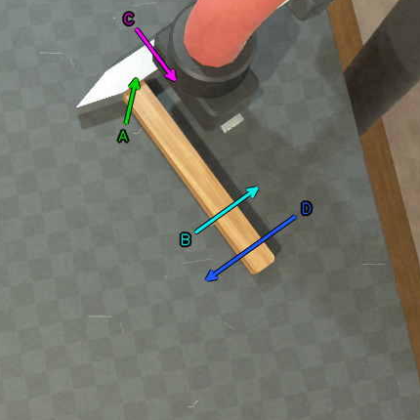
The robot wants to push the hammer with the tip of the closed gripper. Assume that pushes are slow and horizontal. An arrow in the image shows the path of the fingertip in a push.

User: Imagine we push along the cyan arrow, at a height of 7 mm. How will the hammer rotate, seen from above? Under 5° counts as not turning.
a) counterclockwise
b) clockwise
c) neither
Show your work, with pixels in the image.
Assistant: The push goes from (196, 231) to (256, 188).
In the image, it goes mostly right.
The center of mass is at (136, 88).
The push's line passes below the center of mass.
Pushing right, below the center of mass, turns it counterclockwise.
Answer: a
